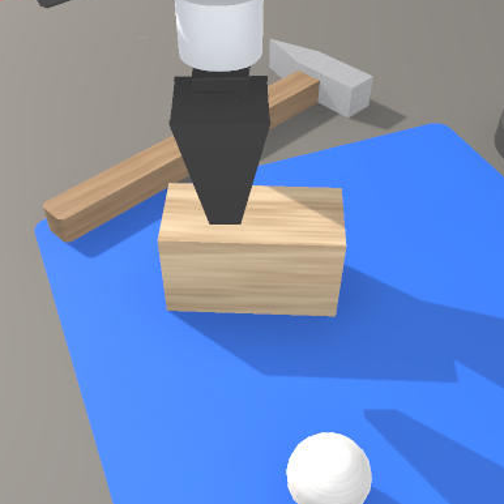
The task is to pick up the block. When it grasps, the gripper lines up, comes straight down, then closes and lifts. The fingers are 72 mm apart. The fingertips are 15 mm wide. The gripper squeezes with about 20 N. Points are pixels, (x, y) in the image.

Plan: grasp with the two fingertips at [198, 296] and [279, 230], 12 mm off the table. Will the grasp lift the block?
No.
